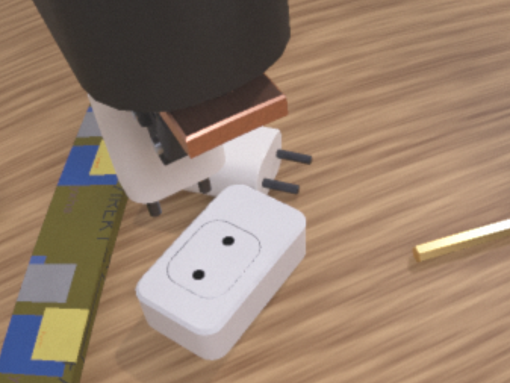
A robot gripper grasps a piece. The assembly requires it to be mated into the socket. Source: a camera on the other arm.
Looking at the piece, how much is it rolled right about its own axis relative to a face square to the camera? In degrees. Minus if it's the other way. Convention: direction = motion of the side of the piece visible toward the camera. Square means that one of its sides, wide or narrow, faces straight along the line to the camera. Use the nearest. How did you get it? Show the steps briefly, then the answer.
Across its bottom, its midline runs from (150, 216) to (211, 187)
Square to the camera, that would run from (148, 211) to (213, 192)
So it's rolled about 12° right
=> 12

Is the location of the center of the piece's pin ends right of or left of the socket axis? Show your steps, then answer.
Bottom at (181, 201), socket at (213, 257)
Gap along the axis ≈ 33.6 mm
Pushed straight in, it lands at (194, 259)
Its miss has a component of 19.3 px left
Scale that way ≈ 2.61 px/mm
Offset = 19.3 / 2.61 = 7.4 mm
=> Left

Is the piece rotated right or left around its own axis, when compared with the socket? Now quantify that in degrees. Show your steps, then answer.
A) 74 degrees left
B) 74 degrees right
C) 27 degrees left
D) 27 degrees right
Across its bottom, its midline runs from (150, 216) to (211, 187)
Matched to the socket, that would run from (159, 223) to (201, 180)
So it's rolled about 27° left
=> C

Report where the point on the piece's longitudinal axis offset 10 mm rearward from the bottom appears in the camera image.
(175, 181)

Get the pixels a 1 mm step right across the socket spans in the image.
2.6

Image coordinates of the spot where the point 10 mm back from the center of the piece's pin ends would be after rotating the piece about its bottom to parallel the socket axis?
(176, 181)
